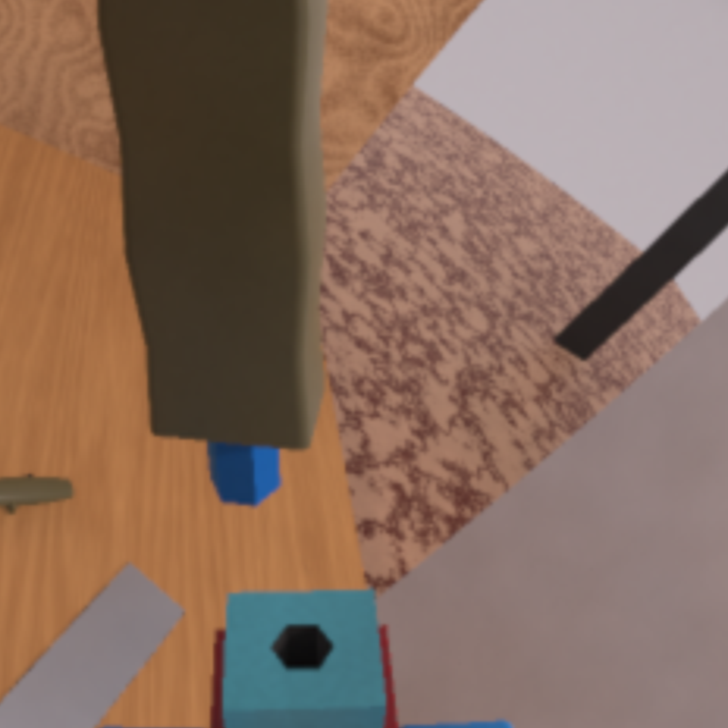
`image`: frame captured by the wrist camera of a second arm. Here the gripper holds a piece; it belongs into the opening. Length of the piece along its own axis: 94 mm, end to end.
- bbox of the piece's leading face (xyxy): [211, 462, 278, 507]
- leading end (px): [245, 484]
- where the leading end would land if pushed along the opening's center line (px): [258, 655]
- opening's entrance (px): [302, 646]
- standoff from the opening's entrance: 16 mm
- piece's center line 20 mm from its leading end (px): [222, 119]
